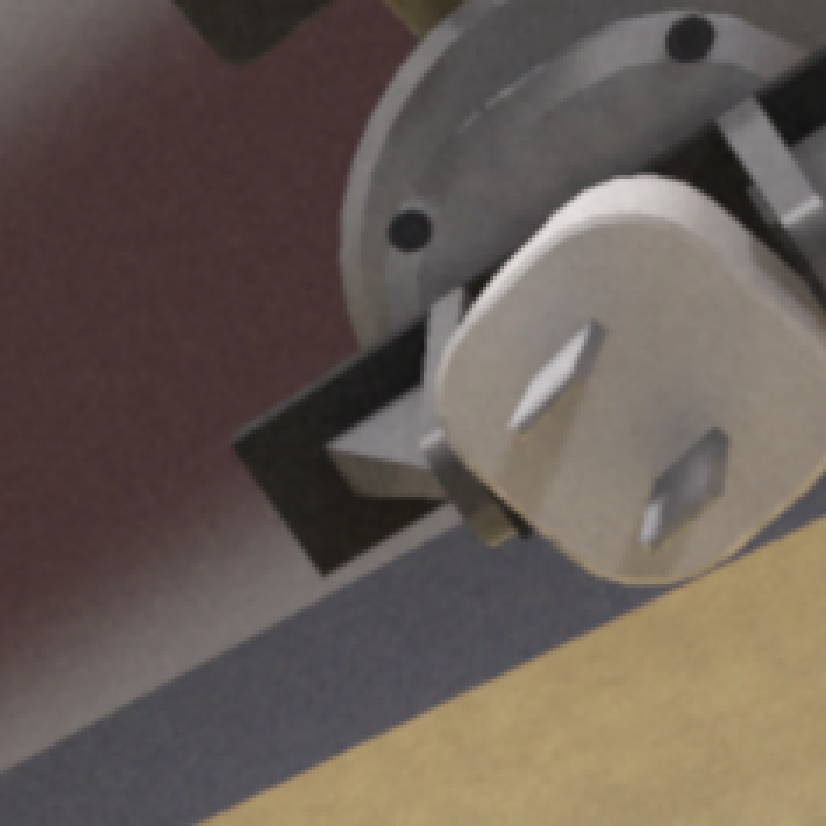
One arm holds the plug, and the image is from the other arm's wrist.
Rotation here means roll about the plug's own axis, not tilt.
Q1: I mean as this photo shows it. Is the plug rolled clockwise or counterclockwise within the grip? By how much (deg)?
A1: Counterclockwise, 14°
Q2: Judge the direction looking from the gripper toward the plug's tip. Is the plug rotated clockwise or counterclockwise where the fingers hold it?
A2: Clockwise
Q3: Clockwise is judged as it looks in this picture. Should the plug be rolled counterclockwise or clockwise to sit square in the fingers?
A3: Clockwise
